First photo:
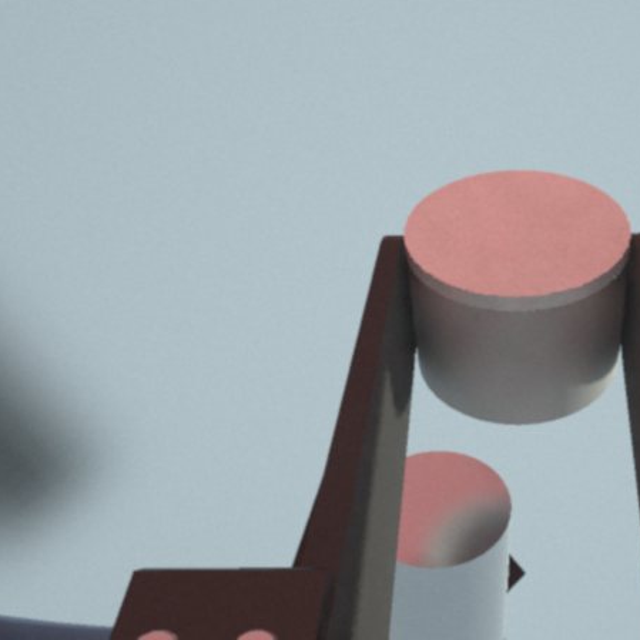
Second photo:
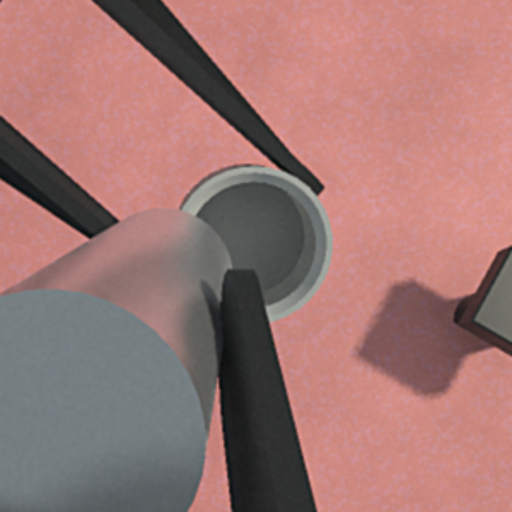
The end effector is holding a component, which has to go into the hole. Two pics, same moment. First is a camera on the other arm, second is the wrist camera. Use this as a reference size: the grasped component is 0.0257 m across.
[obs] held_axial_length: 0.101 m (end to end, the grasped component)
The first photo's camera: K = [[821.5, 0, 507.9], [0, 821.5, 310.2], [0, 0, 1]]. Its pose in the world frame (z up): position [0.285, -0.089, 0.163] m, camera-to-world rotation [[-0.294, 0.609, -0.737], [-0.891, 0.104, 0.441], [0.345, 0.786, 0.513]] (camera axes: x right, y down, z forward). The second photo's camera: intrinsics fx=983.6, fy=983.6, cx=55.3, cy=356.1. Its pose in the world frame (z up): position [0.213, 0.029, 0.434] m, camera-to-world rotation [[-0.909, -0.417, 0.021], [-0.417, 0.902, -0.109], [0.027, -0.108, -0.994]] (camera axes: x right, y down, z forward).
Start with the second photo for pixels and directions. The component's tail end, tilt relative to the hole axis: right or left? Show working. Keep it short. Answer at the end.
Tip at [161, 278]
50 mm back along its center line: [127, 328]
If it were straight, that would be at [156, 329]
The difference has a component of 28.6 px left
At about 7.48 px/mm, that's 28.6 / 7.48 = 3.8 mm
Its tail end leans asin(3.8 / 50) = 4° that way, so its tip points right
Answer: left
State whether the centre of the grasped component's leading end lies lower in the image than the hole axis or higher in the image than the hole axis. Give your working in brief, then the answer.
Tip at [161, 278], hole at [251, 247]
Gap along the axis ≈ 25.2 mm
Pushed straight in, it lands at [163, 262]
Its miss has a component of 16.5 px toward the bottom of the picture
Scale that way ≈ 4.84 px/mm
Offset = 16.5 / 4.84 = 3.4 mm
Answer: lower
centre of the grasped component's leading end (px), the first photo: [436, 505]
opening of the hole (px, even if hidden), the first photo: [518, 351]
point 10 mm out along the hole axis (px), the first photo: [518, 394]
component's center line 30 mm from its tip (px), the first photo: [439, 609]
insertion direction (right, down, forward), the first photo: [-0.02, -0.77, -0.63]
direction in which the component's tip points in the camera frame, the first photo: [0.04, -0.81, -0.59]
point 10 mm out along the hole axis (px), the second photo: [255, 252]
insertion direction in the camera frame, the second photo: [0.12, -0.21, 0.97]
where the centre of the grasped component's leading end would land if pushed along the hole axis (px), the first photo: [425, 401]
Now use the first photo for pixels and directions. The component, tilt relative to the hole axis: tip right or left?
right
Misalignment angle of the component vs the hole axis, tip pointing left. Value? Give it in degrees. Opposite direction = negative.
-3
